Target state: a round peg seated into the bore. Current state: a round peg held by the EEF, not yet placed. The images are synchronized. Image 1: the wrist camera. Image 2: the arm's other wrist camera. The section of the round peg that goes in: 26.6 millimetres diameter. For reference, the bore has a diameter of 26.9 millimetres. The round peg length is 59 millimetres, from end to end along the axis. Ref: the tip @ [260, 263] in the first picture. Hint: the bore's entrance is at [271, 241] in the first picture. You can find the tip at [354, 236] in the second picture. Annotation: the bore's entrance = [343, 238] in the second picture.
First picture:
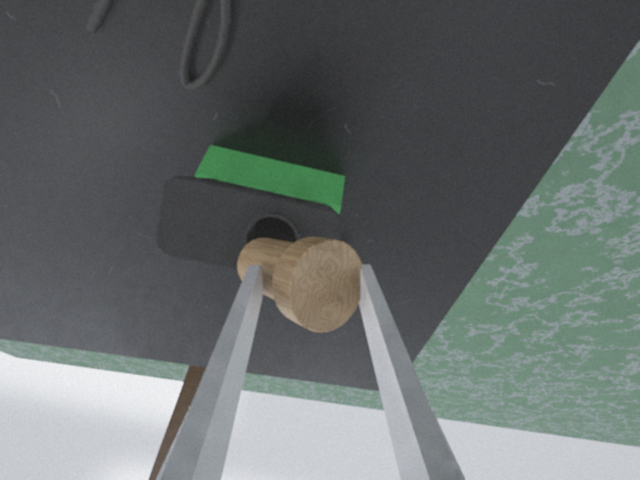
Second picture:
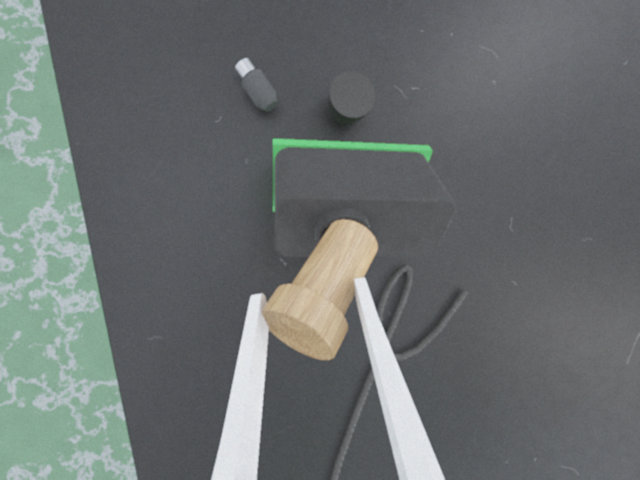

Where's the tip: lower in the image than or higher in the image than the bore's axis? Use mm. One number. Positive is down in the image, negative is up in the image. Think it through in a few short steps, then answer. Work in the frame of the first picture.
Tip at [260, 263], bore at [271, 241]
Gap along the axis ≈ 9.6 mm
Pushed straight in, it lands at [263, 259]
Its miss has a component of 17.1 px down in the image
Scale that way ≈ 1.82 px/mm
Offset = 17.1 / 1.82 = 9.4 mm
Final answer: 9.4
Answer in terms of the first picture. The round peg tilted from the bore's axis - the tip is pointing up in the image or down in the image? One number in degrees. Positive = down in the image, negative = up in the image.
3
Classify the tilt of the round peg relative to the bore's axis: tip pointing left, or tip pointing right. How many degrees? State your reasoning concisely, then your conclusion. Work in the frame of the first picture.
Tip at [260, 263]
50 mm back along its center line: [316, 281]
If it were straight, that would be at [240, 295]
The difference has a component of 74.4 px right
At about 2.67 px/mm, that's 74.4 / 2.67 = 27.9 mm
Its back end leans asin(27.9 / 50) = 34° that way, so its tip points left
Final answer: Left, 34°
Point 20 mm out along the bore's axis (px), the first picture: [266, 249]
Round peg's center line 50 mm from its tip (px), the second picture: [306, 318]
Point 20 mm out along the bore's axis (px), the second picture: [349, 265]
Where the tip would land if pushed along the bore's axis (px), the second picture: [351, 224]
